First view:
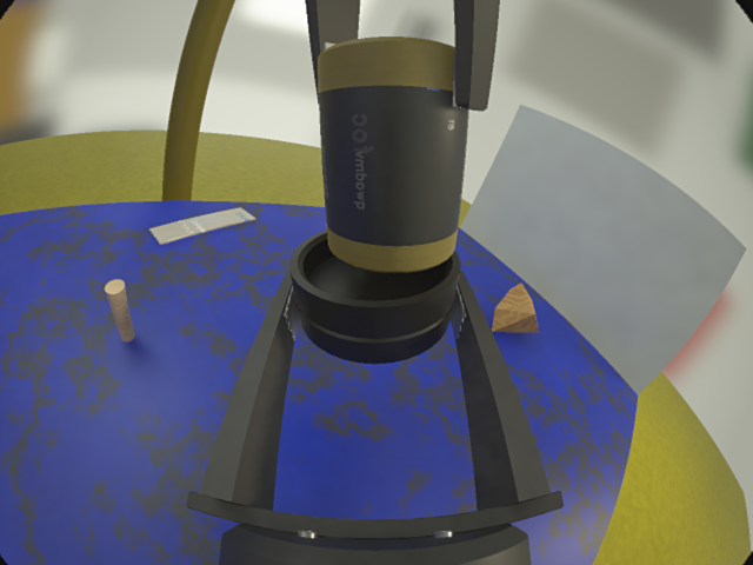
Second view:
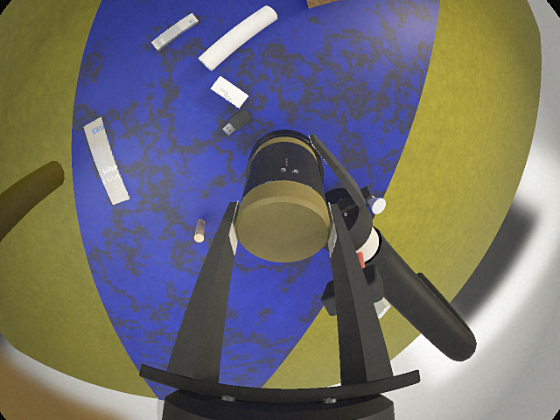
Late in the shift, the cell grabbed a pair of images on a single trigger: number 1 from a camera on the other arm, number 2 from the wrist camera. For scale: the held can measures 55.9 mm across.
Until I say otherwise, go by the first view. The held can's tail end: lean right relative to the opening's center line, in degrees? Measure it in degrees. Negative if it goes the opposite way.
0
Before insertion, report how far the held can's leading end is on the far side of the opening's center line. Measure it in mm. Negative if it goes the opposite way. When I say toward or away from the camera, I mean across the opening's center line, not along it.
10
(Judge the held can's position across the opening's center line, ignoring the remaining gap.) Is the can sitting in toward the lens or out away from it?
out
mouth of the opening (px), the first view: [375, 253]
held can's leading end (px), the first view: [391, 242]
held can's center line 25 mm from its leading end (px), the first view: [393, 188]
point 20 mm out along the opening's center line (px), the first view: [375, 207]
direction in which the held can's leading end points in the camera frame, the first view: [0.00, 0.82, 0.57]
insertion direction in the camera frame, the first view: [0.00, 0.82, 0.57]
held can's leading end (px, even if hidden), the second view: [284, 165]
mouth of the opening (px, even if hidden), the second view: [284, 177]
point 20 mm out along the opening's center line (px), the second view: [284, 190]
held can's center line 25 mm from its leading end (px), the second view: [284, 182]
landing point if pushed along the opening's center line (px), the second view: [284, 165]
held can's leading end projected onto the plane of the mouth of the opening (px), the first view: [391, 243]
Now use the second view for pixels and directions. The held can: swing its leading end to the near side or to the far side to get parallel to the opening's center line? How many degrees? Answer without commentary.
0 degrees
